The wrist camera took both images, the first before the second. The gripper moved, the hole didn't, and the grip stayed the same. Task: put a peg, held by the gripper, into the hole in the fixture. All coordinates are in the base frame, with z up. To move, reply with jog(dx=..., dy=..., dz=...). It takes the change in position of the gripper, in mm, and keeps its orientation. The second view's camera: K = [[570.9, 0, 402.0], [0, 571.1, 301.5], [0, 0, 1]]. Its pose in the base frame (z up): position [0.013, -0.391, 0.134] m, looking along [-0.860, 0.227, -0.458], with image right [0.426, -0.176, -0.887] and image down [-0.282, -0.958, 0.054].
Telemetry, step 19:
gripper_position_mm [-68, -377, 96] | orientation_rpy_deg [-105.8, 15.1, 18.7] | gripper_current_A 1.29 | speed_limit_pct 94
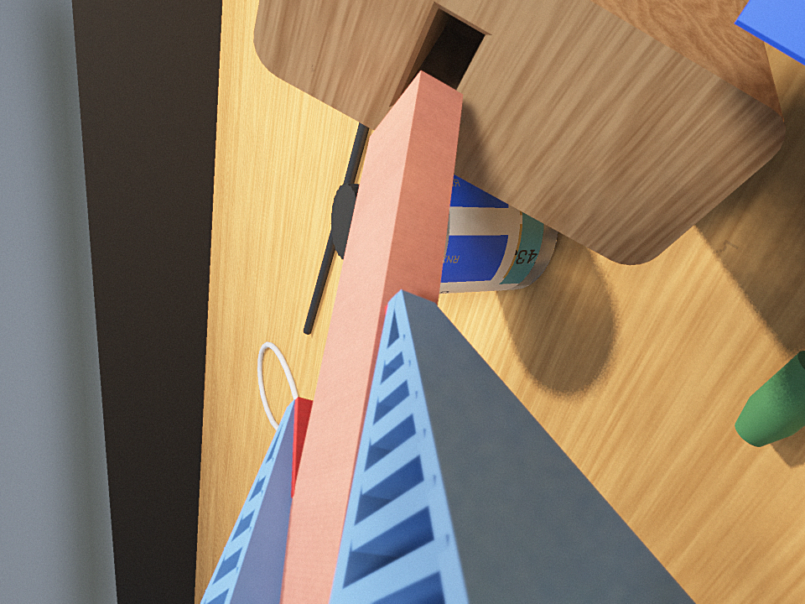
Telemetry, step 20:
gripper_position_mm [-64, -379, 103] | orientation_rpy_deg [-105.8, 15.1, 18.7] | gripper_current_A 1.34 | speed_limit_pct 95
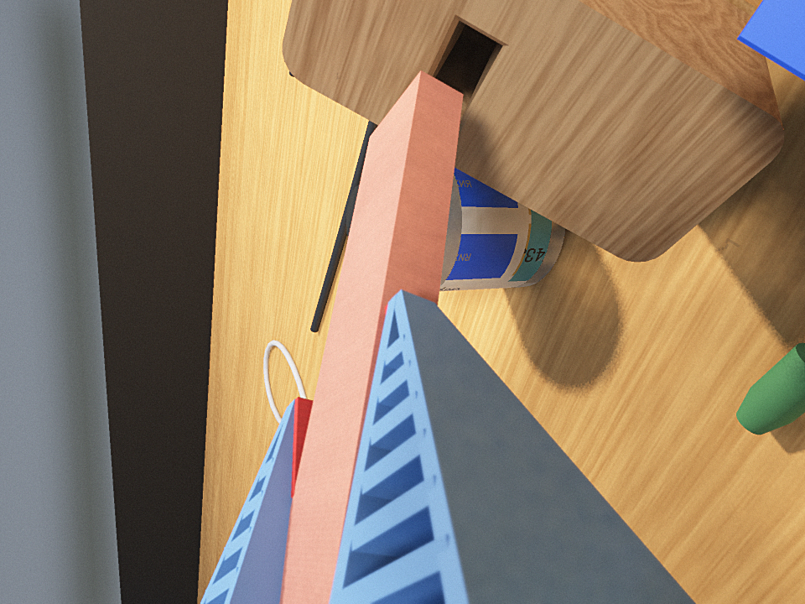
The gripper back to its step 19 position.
jog(dx=-4, dy=2, dz=-7)
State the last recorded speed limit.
95%
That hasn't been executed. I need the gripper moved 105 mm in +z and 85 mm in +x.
jog(dx=85, dy=0, dz=105)
